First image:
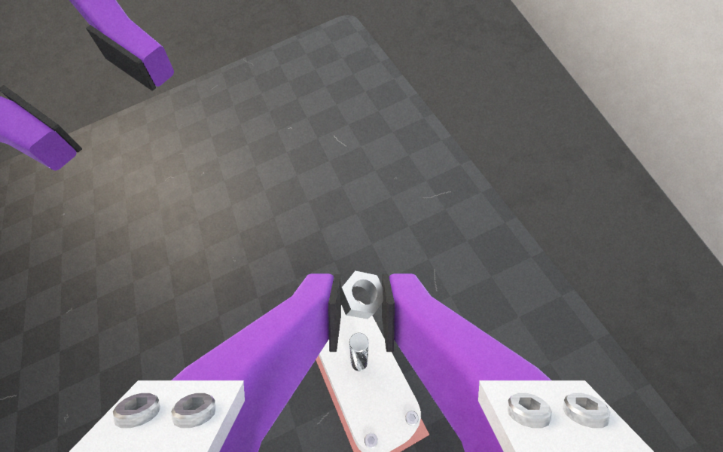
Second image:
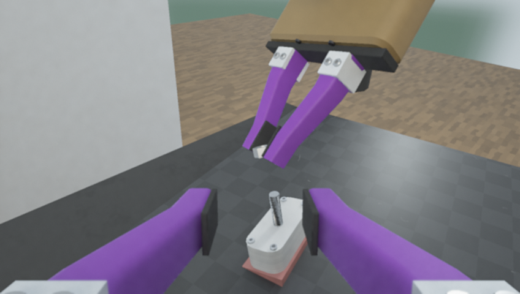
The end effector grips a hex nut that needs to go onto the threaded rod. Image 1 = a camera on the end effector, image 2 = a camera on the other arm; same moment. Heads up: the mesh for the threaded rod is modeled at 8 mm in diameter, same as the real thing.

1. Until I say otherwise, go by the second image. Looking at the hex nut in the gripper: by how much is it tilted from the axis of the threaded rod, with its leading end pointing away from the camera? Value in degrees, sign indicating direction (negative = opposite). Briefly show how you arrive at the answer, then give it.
Leading end at [264, 155]
10 mm back along its center line: [261, 142]
If it were straight, that would be at [262, 143]
The difference has a component of 1.8 px away from the camera
At about 0.59 px/mm, that's 1.8 / 0.59 = 3.1 mm
Its back end leans asin(3.1 / 10) = 18° that way, so its leading end points towards the camera
Final answer: -18

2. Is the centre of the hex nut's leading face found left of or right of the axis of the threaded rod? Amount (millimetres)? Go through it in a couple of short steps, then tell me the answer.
Leading end at [264, 155], threaded rod at [273, 193]
Gap along the axis ≈ 33.8 mm
Pushed straight on, it lands at [270, 195]
Its miss has a component of 3.4 px left
Scale that way ≈ 1.33 px/mm
Offset = 3.4 / 1.33 = 2.6 mm
Final answer: 2.6 mm left

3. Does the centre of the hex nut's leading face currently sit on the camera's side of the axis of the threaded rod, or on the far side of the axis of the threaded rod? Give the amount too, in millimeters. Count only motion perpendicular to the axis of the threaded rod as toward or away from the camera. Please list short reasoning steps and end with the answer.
The second image: leading end at [264, 155], threaded rod at [273, 193]
The first image: leading end at [358, 298], threaded rod at [358, 341]
Let g be the gap along the axis, d the offset away from the second image's camera, and s the offset to the right in the second image
s ≈ -2.6 mm
In the second image it looks 27.3 mm out along the axis: 0.83 g + 0.55 d = 27.3
In the first image it looks 0.0 mm across the axis (right is positive): 0.84 d - 0.54 s = 0.0
Solving: g = 34.0 mm, d = -1.7 mm
Final answer: 1.7 mm to the camera's side

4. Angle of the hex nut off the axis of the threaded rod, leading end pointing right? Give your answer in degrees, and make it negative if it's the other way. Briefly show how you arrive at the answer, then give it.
Leading end at [264, 155]
10 mm back along its center line: [261, 142]
If it were straight, that would be at [262, 143]
The difference has a component of 1.0 px left
At about 1.43 px/mm, that's 1.0 / 1.43 = 0.7 mm
Its back end leans asin(0.7 / 10) = 4° that way, so its leading end points right
Final answer: 4
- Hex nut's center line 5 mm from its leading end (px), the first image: [362, 293]
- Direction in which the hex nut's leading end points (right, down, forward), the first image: [-0.30, 0.46, 0.83]
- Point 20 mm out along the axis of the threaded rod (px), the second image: [270, 170]
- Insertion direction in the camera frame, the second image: [0.14, 0.89, 0.43]
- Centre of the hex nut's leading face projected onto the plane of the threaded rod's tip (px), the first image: [358, 334]

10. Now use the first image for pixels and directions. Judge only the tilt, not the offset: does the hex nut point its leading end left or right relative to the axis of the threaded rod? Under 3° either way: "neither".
Left

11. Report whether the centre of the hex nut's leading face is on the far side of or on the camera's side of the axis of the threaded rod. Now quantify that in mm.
3.0 mm to the far side

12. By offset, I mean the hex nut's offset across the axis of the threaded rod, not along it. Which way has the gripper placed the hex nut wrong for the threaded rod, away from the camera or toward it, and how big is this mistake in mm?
Away from the camera, 3.0 mm.
